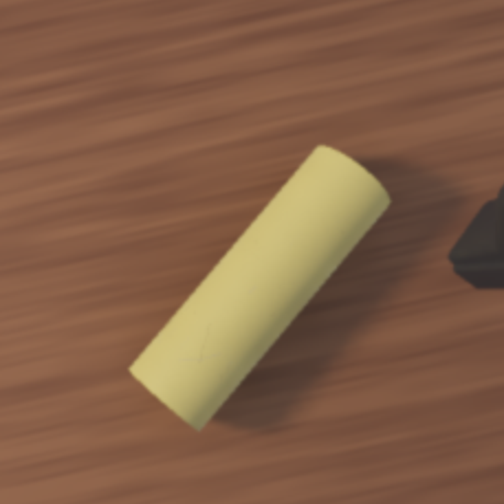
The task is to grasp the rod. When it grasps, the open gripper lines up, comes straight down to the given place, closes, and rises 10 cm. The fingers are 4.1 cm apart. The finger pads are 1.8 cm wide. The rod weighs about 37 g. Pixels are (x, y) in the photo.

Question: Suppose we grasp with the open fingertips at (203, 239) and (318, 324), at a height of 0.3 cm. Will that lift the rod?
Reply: Yes
